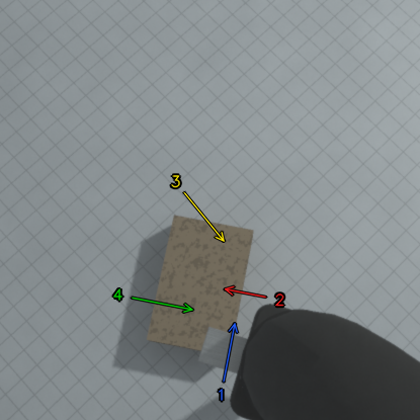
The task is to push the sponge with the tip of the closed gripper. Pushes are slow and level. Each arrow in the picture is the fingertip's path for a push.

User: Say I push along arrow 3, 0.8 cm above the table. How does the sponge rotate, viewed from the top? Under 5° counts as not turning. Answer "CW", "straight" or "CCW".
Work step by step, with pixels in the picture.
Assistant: The push goes from (184, 192) to (223, 240).
In the picture, it goes mostly down.
The center of mass is at (201, 285).
The push's line passes right of the center of mass.
Pushing down, right of the center of mass, turns it clockwise.
Answer: CW
